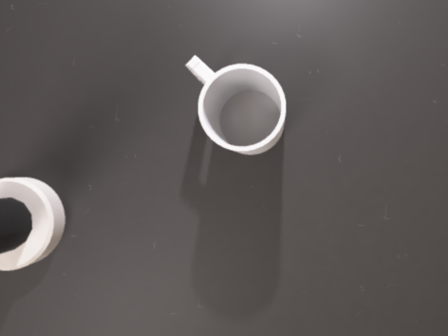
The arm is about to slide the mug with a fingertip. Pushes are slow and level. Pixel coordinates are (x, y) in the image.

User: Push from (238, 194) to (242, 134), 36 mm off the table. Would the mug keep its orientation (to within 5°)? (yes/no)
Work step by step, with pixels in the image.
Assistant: In the image, it goes mostly up.
The center of mass is at (242, 111).
The push's line passes through the center of mass.
Pushing up, through the center of mass, slides it with almost no turn.
Answer: yes
